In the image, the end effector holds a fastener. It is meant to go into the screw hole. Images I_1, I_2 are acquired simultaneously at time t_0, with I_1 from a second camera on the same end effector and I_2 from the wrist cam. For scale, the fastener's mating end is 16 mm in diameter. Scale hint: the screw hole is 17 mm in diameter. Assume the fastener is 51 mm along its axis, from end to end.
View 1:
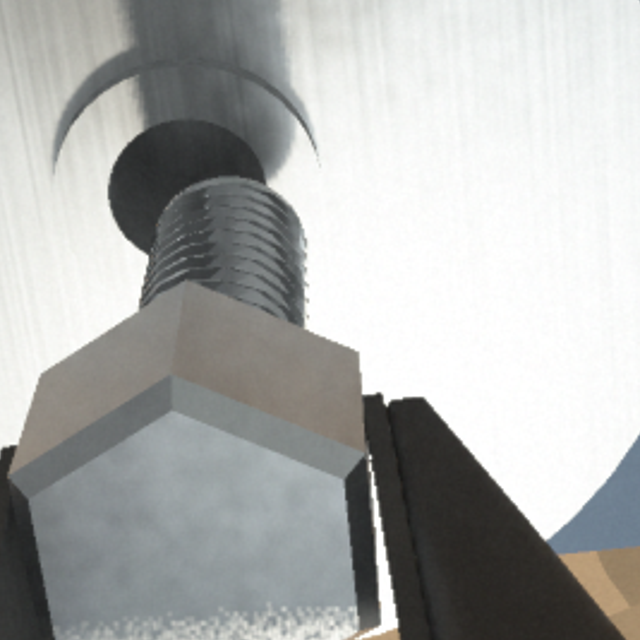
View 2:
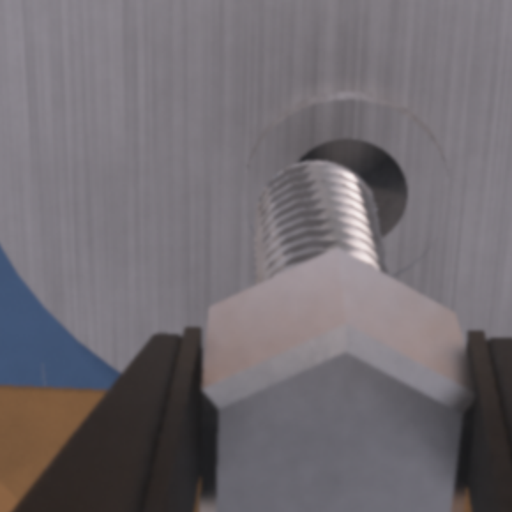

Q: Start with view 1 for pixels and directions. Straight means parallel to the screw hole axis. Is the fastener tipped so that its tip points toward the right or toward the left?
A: Its tip points toward the right.
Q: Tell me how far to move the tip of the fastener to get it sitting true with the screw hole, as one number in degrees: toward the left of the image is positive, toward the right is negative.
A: 3°
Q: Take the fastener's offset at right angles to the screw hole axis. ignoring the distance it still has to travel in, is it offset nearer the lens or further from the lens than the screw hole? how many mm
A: further from the lens, 1.3 mm
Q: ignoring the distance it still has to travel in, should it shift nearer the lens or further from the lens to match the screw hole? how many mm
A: nearer the lens, 1.3 mm
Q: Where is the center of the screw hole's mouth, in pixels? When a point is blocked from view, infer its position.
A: (187, 193)
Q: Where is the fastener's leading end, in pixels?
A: (230, 245)
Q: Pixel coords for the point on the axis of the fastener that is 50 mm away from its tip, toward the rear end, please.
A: (196, 558)
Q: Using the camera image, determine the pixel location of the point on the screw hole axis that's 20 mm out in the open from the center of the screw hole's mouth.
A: (183, 280)
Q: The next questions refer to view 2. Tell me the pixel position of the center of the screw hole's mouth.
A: (347, 194)
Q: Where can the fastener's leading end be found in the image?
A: (315, 212)
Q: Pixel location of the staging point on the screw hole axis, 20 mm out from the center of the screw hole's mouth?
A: (347, 265)
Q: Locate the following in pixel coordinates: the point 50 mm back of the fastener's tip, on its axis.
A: (336, 463)
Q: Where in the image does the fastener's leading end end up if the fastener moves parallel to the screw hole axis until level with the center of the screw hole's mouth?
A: (316, 180)
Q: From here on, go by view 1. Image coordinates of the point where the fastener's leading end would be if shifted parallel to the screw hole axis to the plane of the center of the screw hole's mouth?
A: (229, 205)
